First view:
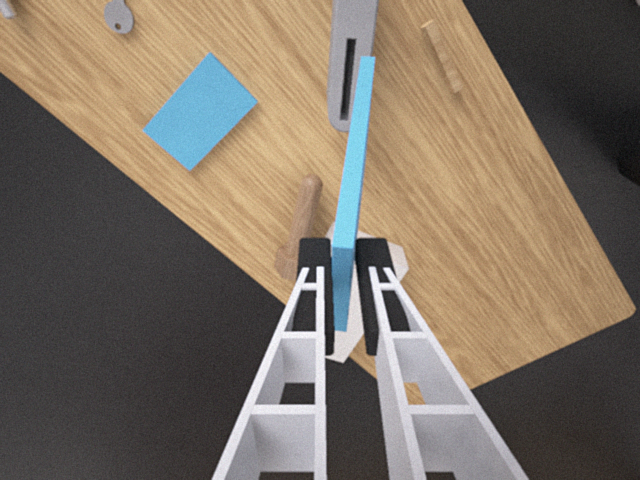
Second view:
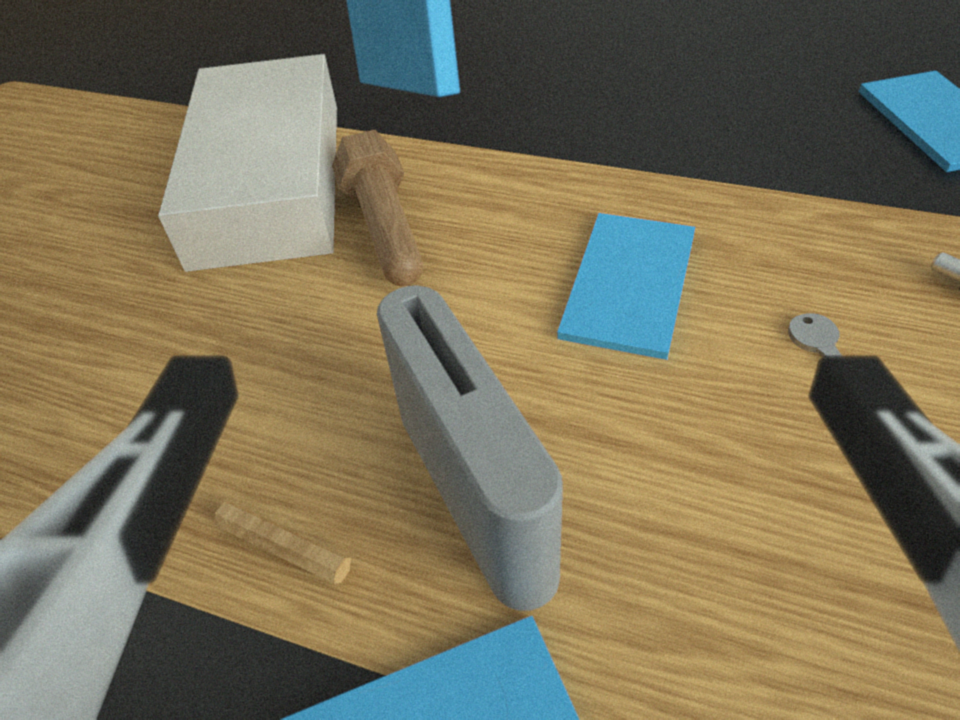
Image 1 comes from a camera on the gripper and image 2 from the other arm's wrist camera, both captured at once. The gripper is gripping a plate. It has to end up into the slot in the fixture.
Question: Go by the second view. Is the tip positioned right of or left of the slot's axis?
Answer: right
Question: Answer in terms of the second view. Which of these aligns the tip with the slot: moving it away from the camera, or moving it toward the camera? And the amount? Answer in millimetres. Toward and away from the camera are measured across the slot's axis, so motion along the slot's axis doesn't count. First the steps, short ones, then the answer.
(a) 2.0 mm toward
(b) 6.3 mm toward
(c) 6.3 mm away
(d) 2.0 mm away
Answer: The second view: tip at (404, 87), slot at (437, 342)
The first view: tip at (363, 113), slot at (347, 82)
Let g be the gap along the axis, d the offset away from the second view's camera, and s the offset to the right in the second view
s ≈ 1.7 mm
In the second view it looks 55.2 mm out along the axis: 0.69 g + 0.73 d = 55.2
In the first view it looks 2.7 mm across the axis (right is positive): -0.64 d - 0.77 s = 2.7
Solving: g = 86.6 mm, d = -6.3 mm
So: c
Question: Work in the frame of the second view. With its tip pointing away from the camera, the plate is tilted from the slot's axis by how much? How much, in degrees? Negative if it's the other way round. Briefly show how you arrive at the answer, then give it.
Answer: If it were straight, the plate would be seen about 62° from end-on
It's seen about 83° from end-on
Its back end leans 83 - 62 = 21° away from the camera, so its tip points toward the camera
So: -21
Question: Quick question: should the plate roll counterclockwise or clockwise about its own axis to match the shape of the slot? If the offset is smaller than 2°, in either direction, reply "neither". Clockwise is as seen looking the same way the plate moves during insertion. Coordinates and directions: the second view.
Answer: clockwise
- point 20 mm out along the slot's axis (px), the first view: (349, 90)
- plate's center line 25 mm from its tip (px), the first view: (358, 157)
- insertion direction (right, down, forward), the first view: [0.00, -0.55, 0.83]
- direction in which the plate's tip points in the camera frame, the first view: [0.14, -0.80, 0.59]
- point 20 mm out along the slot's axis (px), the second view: (429, 295)
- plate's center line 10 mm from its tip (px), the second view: (397, 37)
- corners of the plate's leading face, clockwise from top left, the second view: (360, 82), (378, 79), (459, 93), (438, 97)
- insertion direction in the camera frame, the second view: [0.06, 0.66, 0.75]
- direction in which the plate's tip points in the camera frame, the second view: [0.10, 0.89, 0.45]
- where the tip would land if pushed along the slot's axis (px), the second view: (445, 356)
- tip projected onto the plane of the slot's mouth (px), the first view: (349, 69)
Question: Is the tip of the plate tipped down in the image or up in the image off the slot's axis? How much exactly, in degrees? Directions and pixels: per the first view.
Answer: 20° up
